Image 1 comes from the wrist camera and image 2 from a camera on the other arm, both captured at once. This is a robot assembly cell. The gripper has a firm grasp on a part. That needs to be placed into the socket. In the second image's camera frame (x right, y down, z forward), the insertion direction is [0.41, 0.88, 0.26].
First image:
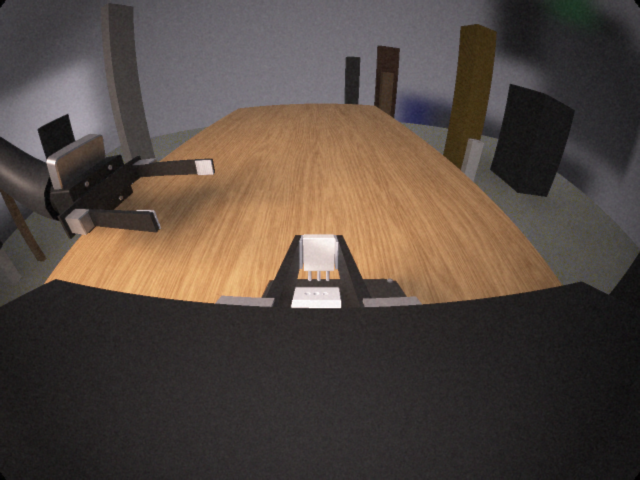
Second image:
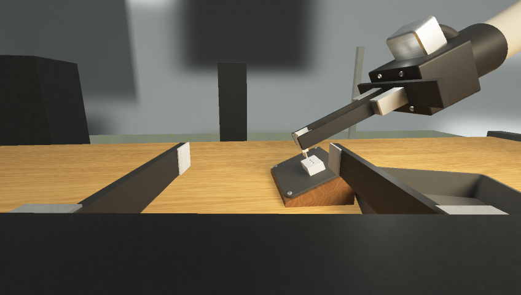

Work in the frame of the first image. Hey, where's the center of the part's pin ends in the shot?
[318, 280]
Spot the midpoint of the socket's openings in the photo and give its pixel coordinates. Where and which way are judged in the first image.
[316, 293]
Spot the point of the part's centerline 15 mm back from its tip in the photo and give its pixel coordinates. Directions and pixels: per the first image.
[318, 256]
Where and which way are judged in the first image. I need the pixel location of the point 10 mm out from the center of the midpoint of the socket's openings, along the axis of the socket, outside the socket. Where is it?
[316, 277]
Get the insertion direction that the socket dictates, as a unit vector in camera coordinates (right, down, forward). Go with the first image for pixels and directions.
[0.00, 0.97, 0.25]
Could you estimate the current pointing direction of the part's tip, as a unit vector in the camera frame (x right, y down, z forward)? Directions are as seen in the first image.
[0.00, 0.93, 0.36]
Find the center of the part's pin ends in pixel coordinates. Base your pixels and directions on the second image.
[305, 156]
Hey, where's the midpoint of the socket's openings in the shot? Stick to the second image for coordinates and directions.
[310, 161]
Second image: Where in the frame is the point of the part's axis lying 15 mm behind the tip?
[301, 143]
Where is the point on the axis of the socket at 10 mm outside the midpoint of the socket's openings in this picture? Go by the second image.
[307, 153]
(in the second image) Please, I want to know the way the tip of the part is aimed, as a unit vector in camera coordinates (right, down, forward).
[0.30, 0.92, 0.26]
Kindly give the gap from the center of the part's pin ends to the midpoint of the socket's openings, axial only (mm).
7.1
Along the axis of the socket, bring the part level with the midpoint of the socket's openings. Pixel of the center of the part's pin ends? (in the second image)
[307, 162]
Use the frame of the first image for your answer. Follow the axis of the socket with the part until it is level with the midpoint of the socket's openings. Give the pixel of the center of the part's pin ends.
[318, 291]
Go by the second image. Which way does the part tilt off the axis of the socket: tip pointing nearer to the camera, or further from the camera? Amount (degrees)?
0.9° nearer
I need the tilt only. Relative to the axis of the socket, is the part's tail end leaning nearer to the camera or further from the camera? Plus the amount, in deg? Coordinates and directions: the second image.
0.9° further
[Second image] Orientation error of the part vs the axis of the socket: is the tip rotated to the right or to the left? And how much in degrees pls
6.4° left
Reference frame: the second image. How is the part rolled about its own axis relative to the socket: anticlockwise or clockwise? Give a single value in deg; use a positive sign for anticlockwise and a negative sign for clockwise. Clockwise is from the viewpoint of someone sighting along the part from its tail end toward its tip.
0.6
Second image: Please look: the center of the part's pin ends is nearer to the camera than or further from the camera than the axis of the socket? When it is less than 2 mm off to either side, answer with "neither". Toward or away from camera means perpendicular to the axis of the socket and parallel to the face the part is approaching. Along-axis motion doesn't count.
neither
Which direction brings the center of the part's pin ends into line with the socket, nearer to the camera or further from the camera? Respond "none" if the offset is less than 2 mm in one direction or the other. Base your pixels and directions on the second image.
none
